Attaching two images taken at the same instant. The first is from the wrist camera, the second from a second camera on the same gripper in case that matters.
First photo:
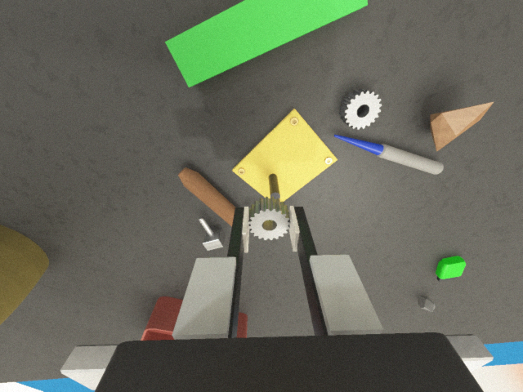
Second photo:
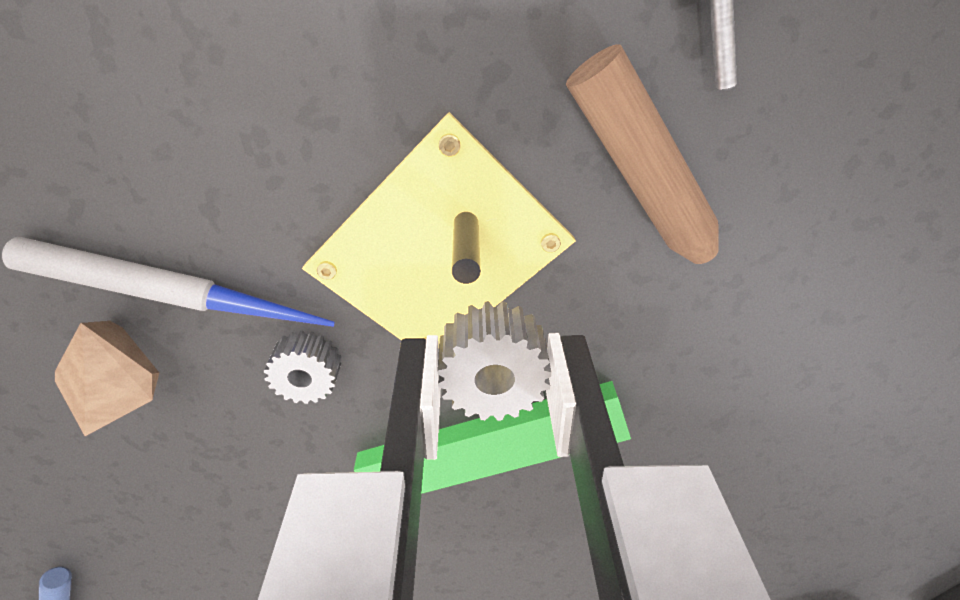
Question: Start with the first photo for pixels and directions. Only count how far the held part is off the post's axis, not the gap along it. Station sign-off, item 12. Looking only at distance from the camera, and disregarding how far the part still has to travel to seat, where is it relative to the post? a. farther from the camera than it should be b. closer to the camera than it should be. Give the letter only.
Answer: b
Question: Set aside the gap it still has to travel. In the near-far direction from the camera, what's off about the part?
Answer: It's too near the camera.
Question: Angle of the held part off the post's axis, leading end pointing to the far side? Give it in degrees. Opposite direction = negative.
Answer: 0.0
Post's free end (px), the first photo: (275, 196)
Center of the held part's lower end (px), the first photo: (268, 212)
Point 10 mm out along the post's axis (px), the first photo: (276, 205)
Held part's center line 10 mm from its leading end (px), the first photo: (269, 223)
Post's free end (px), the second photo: (466, 271)
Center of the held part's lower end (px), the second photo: (492, 344)
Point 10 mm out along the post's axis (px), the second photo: (466, 293)
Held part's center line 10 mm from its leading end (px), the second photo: (494, 375)
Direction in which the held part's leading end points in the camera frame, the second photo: [-0.02, -0.56, 0.83]
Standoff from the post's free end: 23.1 mm
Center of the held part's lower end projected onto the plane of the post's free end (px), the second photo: (488, 287)
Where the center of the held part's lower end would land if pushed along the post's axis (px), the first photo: (267, 191)
